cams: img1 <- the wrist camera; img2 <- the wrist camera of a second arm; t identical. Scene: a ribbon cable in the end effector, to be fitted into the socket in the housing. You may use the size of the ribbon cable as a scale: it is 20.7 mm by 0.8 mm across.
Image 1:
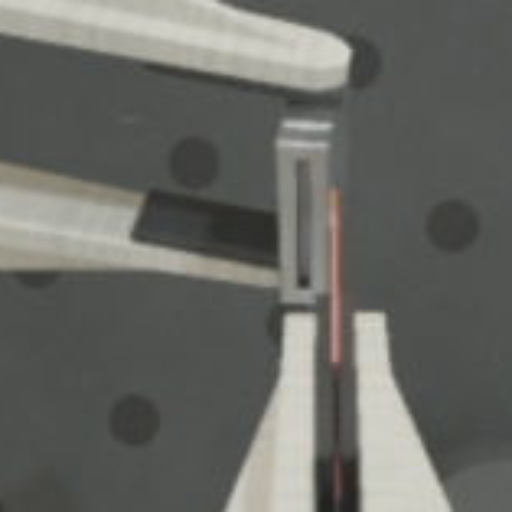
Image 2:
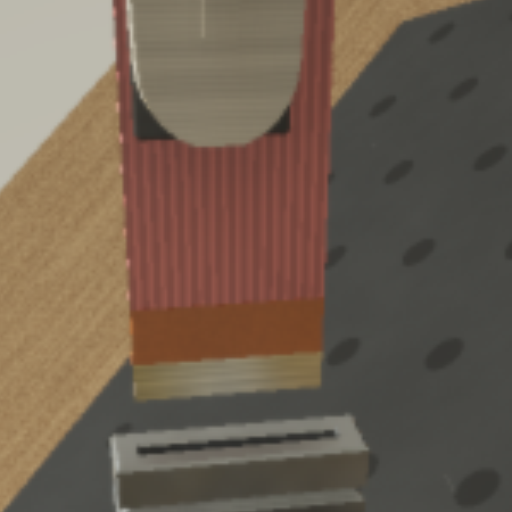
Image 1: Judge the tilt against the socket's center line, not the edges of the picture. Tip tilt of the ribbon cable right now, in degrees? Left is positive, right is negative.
+6°

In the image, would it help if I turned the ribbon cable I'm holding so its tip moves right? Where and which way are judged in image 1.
Yes

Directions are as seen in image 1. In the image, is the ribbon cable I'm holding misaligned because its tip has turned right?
No

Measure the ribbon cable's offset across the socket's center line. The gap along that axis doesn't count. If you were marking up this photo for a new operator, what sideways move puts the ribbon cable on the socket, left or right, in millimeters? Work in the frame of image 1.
Left, 4.8 mm

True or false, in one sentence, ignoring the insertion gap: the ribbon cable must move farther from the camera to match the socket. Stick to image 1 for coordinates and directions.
True, it must move farther from the camera.

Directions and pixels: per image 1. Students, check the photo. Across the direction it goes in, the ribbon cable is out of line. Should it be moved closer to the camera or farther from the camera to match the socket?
Farther

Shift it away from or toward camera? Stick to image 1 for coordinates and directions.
Away
